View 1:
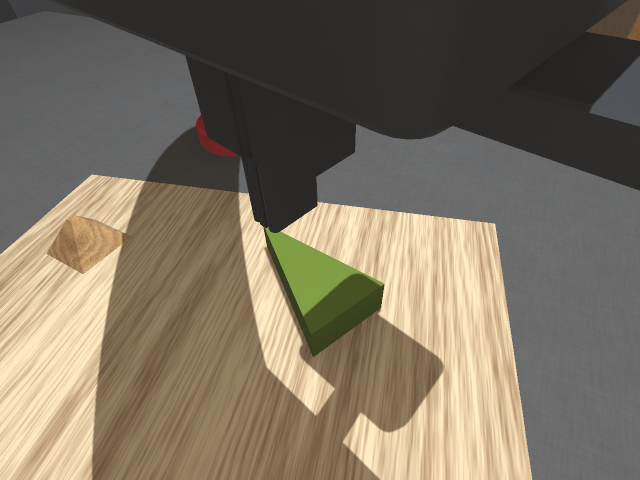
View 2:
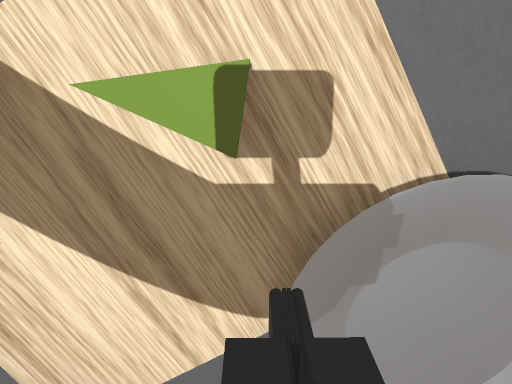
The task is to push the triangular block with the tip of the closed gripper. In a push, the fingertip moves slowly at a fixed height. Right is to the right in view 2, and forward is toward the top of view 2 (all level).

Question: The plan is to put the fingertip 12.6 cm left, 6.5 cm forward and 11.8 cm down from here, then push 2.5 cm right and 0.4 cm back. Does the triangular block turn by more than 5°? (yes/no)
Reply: no
